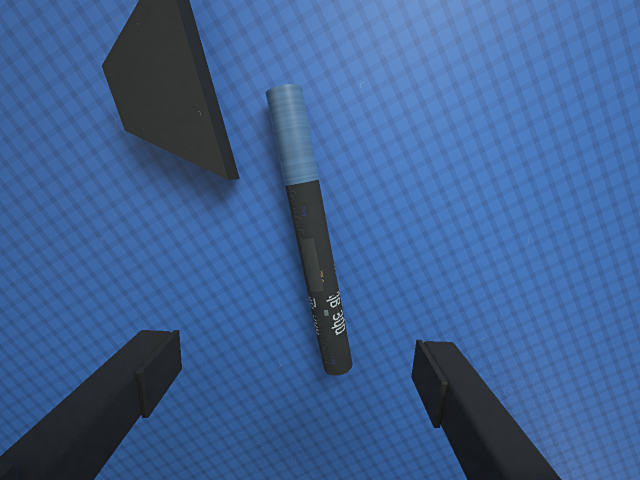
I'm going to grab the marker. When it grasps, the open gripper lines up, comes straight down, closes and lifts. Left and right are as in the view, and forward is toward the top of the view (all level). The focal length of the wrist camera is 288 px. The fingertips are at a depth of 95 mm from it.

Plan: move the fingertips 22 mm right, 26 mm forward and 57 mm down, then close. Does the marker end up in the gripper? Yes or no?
Yes

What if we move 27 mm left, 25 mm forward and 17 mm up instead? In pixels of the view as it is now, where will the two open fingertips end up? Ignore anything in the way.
(29, 303) and (335, 316)

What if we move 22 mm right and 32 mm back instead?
(253, 428) and (467, 435)
